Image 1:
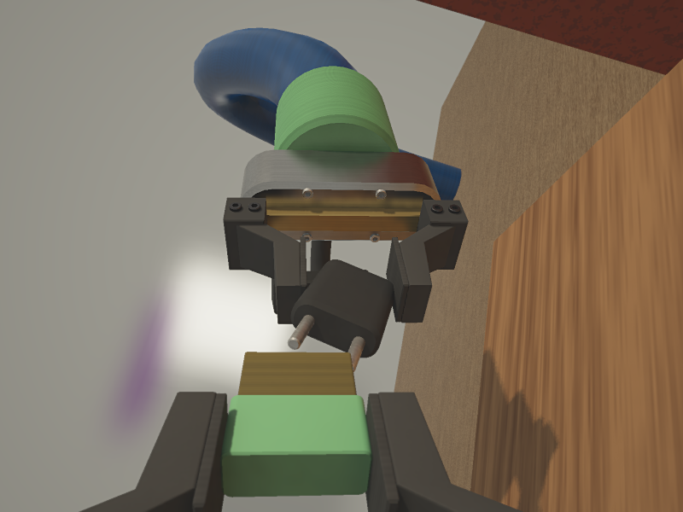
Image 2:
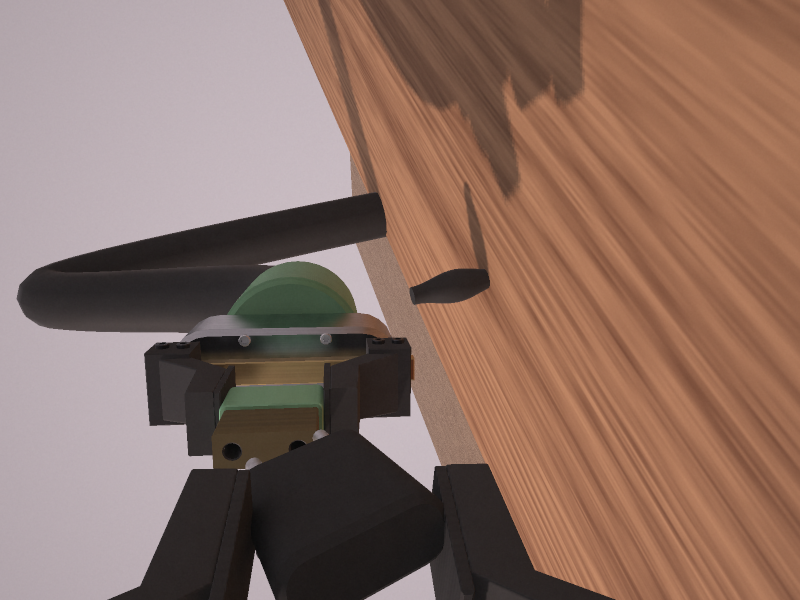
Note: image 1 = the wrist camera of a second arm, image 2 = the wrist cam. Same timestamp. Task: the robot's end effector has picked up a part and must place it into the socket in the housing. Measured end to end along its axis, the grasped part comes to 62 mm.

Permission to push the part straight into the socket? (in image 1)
No. Swing the part's tail end 17° to the left and 7° nearer to the camera, pivoting on its tip. Twist it 15° clockwise, as seen from its tail end. Move the part 7 mm to the left and 6 mm nearer to the camera. Then slide it straight in.
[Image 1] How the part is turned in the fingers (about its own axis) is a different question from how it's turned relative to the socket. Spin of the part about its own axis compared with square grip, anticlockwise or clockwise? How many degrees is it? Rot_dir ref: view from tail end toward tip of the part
17° anticlockwise
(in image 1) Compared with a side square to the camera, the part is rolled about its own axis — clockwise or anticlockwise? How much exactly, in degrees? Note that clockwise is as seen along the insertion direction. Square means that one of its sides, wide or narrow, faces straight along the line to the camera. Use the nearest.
5° clockwise
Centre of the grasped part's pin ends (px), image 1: (320, 356)
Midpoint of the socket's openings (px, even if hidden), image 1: (297, 367)
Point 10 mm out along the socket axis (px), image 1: (298, 346)
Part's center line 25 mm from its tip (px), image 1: (339, 321)
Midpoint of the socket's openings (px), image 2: (265, 450)
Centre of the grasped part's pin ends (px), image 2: (287, 450)
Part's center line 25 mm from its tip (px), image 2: (312, 484)
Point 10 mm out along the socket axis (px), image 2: (261, 466)
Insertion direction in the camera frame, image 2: [-0.12, -0.19, 0.98]
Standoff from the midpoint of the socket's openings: 12 mm
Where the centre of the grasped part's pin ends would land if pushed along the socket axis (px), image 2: (290, 432)
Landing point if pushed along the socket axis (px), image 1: (322, 381)
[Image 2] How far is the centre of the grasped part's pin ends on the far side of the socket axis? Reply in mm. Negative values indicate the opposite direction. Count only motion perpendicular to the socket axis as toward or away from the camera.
-7
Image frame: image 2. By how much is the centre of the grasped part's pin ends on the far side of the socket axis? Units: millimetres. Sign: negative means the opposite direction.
-7
